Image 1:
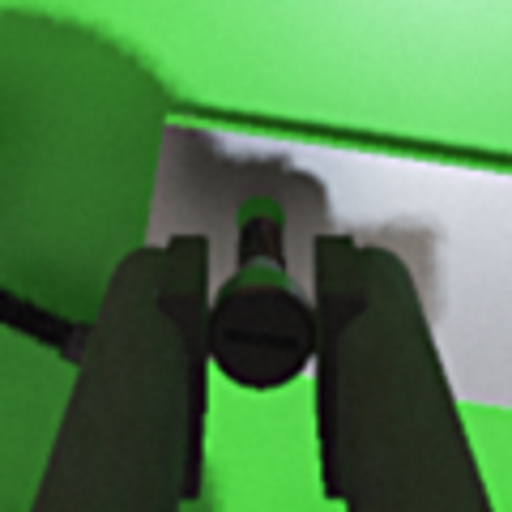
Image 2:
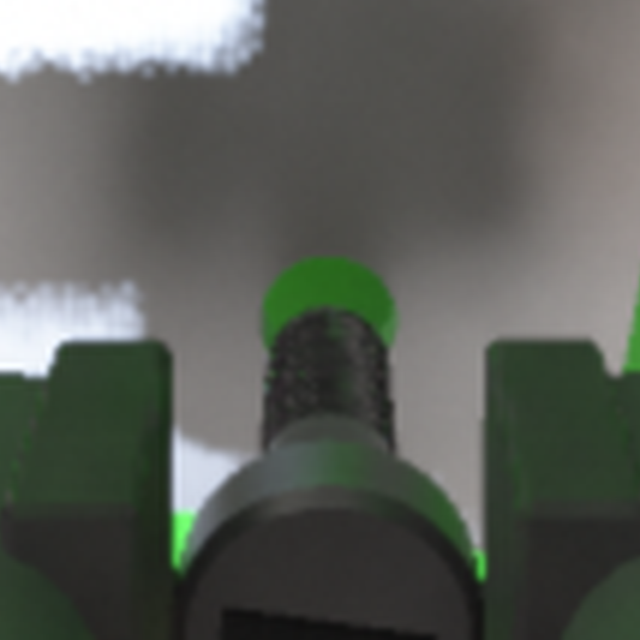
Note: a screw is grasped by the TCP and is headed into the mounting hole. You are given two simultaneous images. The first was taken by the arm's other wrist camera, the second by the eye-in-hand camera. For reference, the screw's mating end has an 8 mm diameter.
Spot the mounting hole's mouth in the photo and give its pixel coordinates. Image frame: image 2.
(328, 321)
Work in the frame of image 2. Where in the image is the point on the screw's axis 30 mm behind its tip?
(328, 571)
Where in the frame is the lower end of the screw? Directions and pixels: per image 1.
(260, 236)
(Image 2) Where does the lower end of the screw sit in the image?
(328, 362)
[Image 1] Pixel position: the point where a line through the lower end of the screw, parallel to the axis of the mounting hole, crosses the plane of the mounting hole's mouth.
(260, 220)
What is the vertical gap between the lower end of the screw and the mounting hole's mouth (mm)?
7.7 mm
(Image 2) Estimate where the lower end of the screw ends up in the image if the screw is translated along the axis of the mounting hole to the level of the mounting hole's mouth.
(328, 321)
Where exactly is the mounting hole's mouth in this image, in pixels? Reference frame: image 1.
(260, 220)
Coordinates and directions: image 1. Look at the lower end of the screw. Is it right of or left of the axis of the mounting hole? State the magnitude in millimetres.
0.0 mm
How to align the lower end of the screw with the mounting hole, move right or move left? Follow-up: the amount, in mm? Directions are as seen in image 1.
0.0 mm
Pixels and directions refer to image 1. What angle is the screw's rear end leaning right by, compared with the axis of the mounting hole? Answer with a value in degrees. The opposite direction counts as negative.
0
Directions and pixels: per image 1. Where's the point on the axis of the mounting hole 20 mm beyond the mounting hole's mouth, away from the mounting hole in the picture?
(260, 265)
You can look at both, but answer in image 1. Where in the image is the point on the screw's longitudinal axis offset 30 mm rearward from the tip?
(261, 315)
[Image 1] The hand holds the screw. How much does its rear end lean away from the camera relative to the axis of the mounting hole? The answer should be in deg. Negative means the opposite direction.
0
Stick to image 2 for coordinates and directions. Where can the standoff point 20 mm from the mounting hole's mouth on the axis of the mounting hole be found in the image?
(328, 437)
